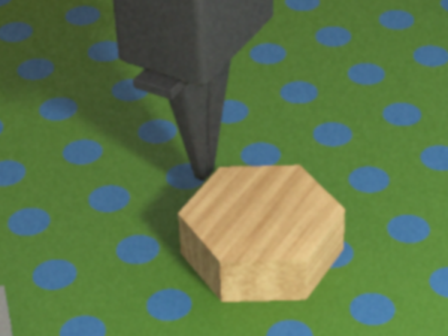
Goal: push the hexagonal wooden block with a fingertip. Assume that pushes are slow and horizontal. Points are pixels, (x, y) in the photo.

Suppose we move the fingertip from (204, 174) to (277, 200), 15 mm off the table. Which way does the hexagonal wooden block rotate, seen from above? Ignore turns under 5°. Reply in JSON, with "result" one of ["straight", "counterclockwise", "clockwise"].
{"result": "clockwise"}
